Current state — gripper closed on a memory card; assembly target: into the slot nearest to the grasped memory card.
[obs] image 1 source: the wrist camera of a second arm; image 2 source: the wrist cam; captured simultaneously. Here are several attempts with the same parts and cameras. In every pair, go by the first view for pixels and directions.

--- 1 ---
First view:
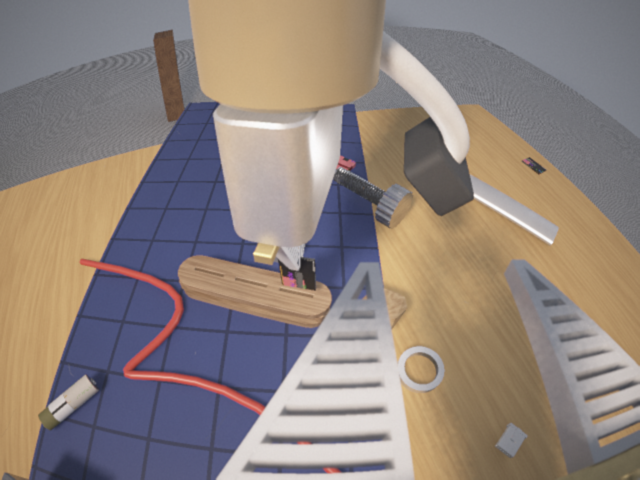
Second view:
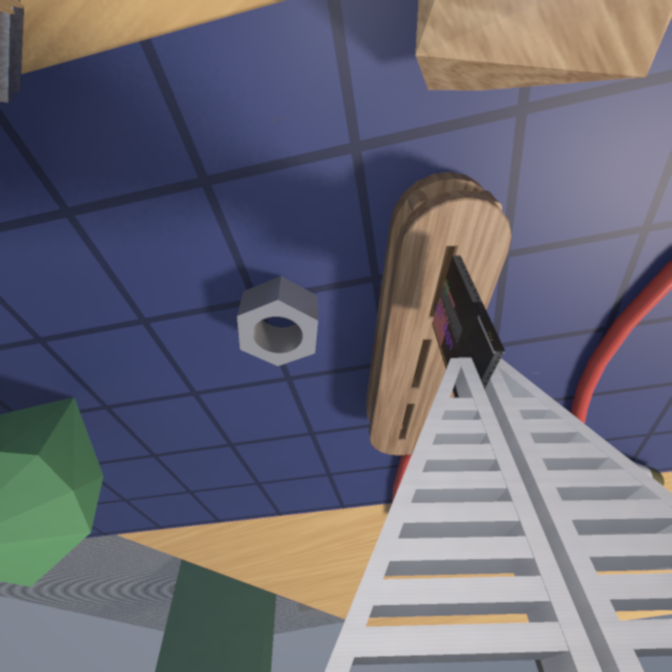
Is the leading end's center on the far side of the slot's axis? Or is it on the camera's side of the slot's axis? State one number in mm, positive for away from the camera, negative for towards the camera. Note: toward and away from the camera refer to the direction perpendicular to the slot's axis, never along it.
0.4
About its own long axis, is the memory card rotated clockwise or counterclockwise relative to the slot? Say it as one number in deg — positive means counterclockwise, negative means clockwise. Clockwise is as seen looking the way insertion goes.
0
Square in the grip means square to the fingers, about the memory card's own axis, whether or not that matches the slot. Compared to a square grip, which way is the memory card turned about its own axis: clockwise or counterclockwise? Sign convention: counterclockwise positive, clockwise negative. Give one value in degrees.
0
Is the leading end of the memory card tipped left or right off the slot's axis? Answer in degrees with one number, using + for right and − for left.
4
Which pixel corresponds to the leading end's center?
[299, 286]
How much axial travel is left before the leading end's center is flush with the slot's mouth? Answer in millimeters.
5.9 mm

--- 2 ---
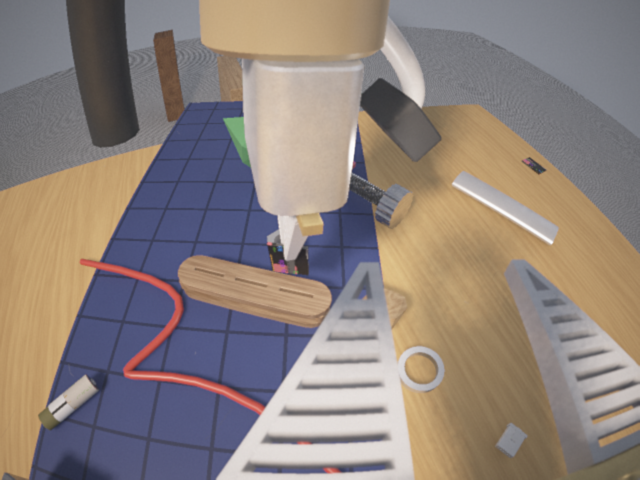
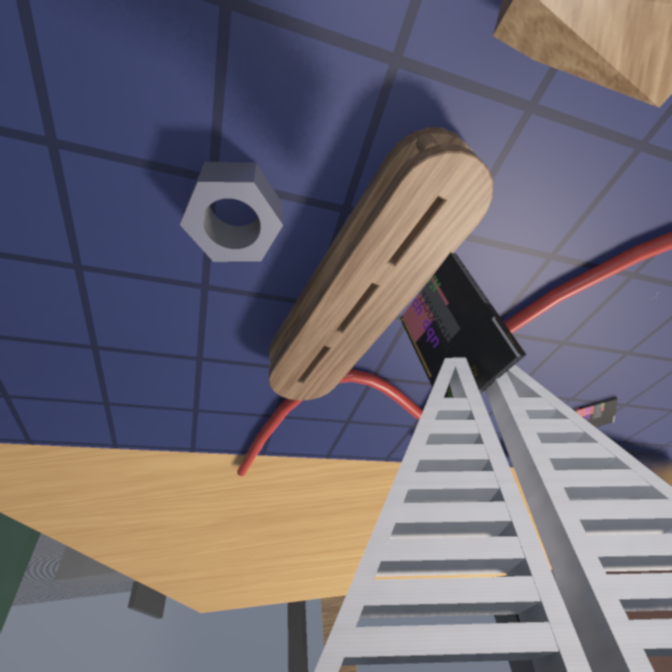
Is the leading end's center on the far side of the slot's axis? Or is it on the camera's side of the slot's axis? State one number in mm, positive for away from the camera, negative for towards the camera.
1.2
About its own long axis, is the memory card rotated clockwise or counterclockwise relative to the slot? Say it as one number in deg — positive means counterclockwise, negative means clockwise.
6
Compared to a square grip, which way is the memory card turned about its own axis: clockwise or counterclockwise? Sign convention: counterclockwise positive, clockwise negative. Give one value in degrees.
-23
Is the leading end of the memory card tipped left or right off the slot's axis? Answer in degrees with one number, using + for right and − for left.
3
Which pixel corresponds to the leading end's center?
[290, 272]
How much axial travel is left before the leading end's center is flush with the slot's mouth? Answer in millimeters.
21.8 mm

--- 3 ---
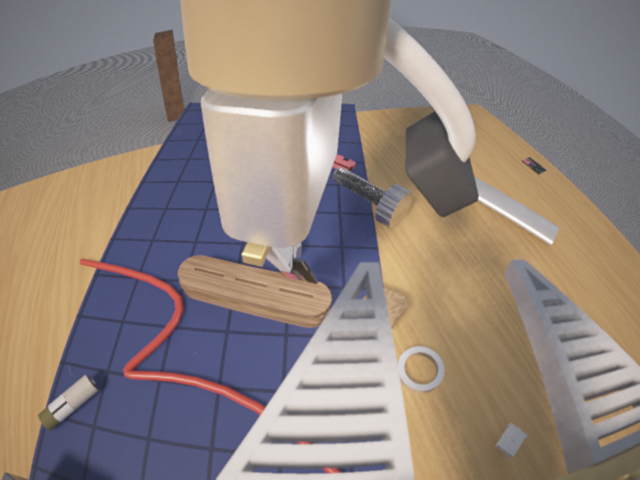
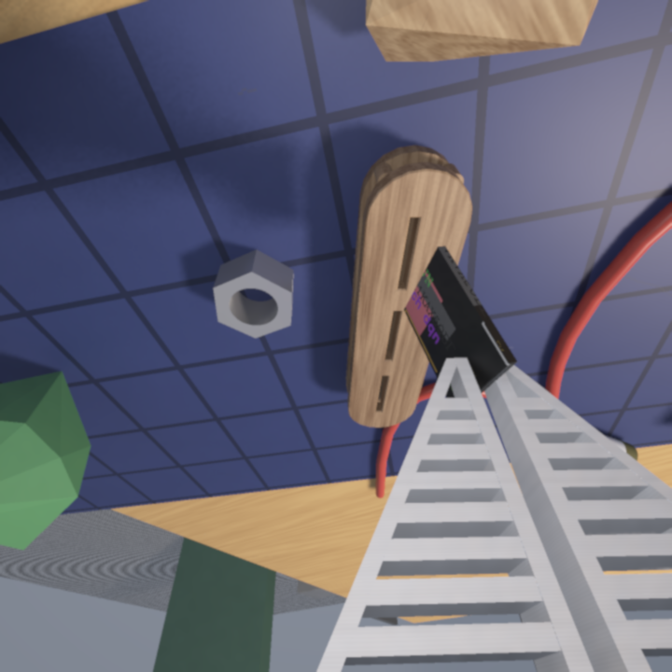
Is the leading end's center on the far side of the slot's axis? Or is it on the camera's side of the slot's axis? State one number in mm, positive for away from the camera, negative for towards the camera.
-1.2
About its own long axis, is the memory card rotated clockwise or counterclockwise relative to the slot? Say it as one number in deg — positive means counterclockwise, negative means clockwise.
-7
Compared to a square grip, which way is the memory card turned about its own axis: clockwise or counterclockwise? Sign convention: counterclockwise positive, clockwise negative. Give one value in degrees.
-9
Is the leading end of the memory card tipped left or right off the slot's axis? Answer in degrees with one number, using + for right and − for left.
17
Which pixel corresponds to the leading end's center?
[301, 279]
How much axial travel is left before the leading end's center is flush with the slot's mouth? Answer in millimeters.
16.9 mm

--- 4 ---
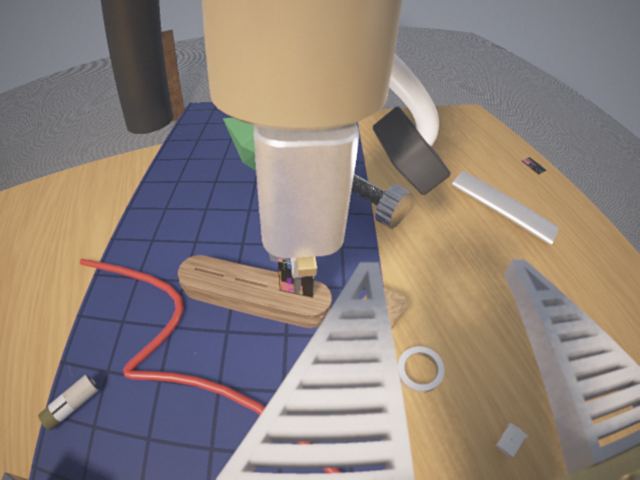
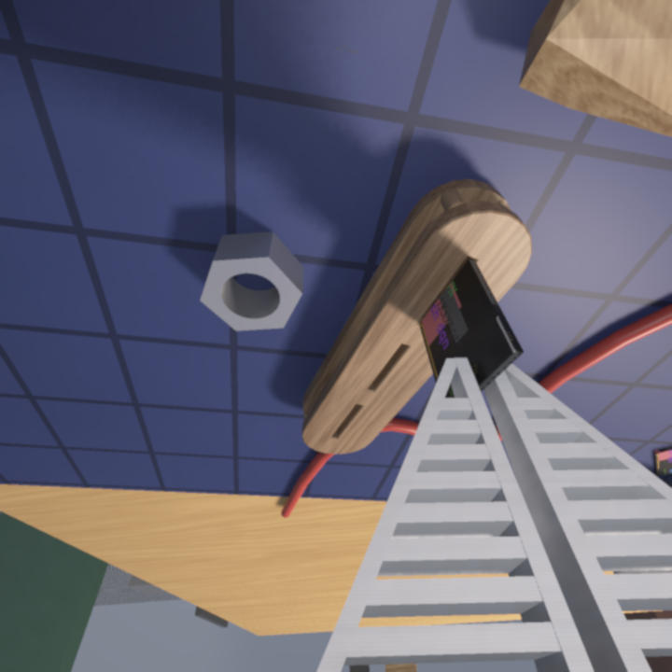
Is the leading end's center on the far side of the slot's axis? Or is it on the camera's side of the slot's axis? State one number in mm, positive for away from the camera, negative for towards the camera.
-0.1
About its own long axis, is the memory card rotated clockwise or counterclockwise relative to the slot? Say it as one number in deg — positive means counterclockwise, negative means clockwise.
0
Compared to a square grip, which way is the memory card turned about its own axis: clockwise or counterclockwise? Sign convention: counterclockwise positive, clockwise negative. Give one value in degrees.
-21
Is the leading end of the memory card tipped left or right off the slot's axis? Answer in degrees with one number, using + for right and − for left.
0
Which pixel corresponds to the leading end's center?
[296, 292]
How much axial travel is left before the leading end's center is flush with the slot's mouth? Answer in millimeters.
0.2 mm

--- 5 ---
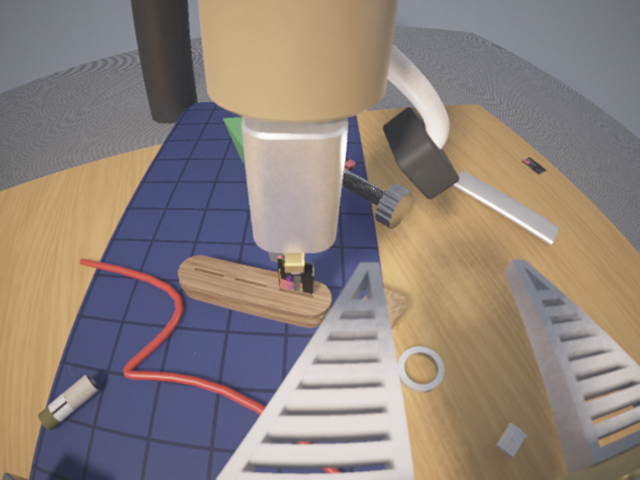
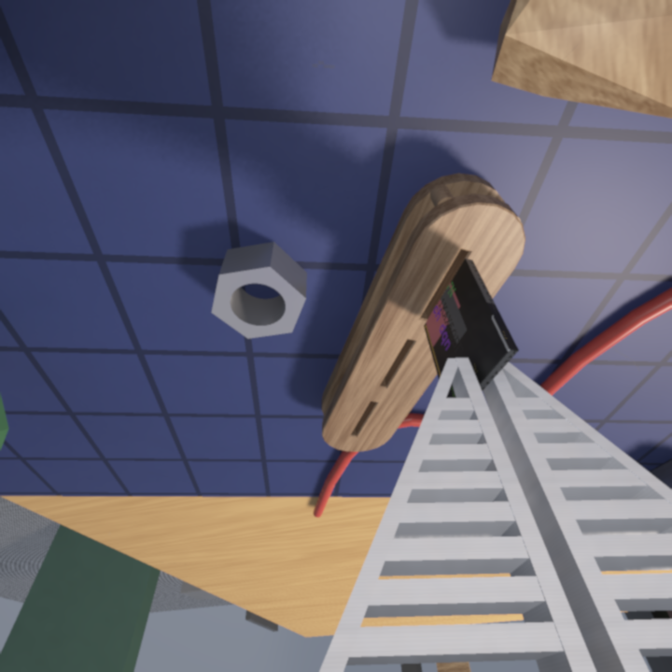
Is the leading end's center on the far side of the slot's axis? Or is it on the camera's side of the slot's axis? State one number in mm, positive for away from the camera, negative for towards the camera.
-0.1
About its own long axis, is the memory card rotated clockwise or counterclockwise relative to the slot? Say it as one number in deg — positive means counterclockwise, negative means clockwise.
0
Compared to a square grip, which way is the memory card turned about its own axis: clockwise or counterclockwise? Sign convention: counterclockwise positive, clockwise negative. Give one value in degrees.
-15
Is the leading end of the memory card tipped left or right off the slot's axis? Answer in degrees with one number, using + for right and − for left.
0
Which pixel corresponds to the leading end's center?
[296, 289]
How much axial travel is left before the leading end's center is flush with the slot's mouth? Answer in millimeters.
3.1 mm

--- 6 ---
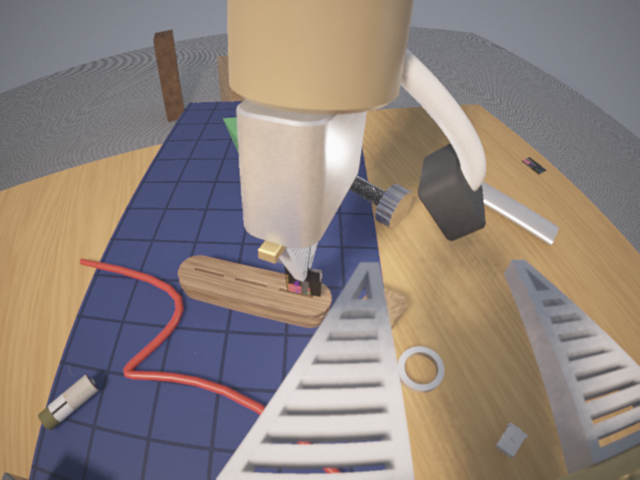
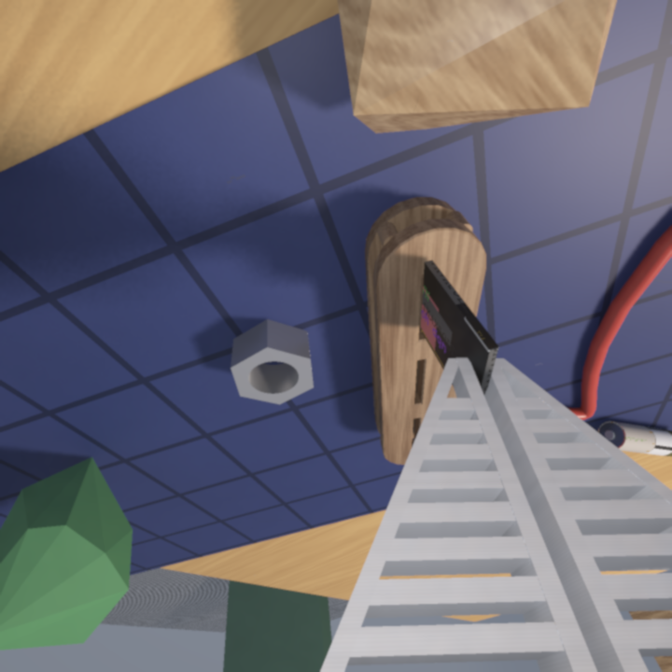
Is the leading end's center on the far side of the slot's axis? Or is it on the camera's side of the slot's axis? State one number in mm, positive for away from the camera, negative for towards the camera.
-0.9
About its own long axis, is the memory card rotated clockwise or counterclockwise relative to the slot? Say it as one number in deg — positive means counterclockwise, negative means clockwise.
1
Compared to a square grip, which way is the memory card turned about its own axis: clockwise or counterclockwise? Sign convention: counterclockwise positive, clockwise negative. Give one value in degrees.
8
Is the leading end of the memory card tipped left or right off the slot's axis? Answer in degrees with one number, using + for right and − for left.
2
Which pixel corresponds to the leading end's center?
[304, 292]
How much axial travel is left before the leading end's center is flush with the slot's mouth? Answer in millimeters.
0.9 mm
